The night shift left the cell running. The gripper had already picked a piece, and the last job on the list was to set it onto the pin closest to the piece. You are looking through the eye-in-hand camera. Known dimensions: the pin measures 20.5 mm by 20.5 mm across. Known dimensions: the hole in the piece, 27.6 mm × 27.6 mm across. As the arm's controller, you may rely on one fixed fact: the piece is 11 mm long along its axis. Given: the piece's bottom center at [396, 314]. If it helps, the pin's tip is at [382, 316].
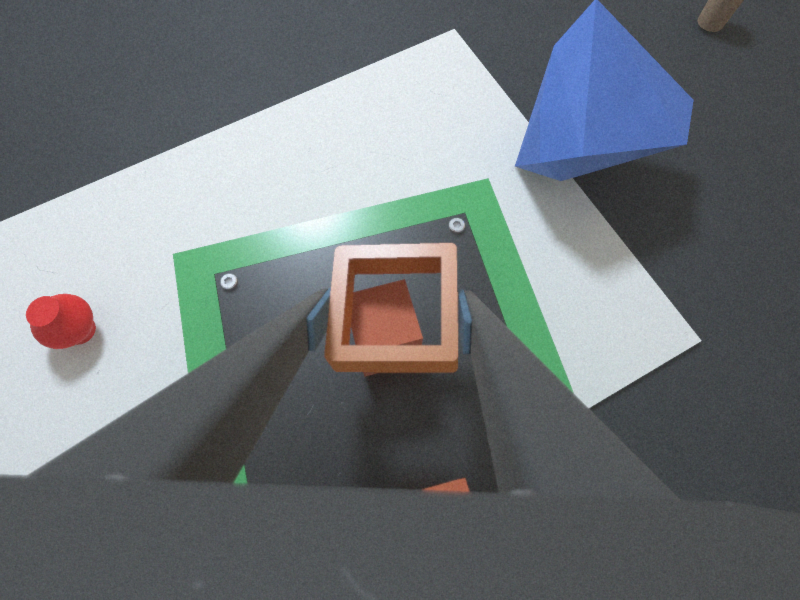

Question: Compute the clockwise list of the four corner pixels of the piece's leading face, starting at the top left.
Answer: [342, 262], [456, 260], [458, 372], [332, 372]
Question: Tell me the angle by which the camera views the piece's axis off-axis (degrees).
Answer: 24 degrees
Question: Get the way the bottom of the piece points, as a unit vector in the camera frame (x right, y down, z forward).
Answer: [0.11, 0.43, 0.90]
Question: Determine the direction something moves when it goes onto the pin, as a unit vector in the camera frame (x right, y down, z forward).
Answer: [0.01, 0.36, 0.93]
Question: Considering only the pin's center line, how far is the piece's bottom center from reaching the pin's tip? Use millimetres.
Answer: 5.0 mm
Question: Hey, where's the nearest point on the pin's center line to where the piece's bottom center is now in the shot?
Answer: [381, 310]
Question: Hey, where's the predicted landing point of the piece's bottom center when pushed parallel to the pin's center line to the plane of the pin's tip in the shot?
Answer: [396, 319]
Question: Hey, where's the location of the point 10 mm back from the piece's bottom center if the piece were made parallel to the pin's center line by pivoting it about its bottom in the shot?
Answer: [396, 302]
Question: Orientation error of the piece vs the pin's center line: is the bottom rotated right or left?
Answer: right
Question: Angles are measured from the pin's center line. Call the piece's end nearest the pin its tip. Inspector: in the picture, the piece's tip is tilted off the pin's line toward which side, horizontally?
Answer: Right
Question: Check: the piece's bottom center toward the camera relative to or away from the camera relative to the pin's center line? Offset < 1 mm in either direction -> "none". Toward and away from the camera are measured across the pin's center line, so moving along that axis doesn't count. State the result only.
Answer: toward
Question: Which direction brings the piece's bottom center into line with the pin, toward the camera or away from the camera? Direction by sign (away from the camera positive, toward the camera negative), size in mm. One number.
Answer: 1.4
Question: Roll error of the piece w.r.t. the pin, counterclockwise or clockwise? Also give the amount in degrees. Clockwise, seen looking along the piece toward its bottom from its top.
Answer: clockwise, 17 degrees
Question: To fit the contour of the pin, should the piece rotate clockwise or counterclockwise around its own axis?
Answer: counterclockwise
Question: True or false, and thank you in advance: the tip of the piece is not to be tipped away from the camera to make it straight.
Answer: False
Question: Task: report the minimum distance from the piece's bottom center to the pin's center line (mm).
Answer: 4.7 mm
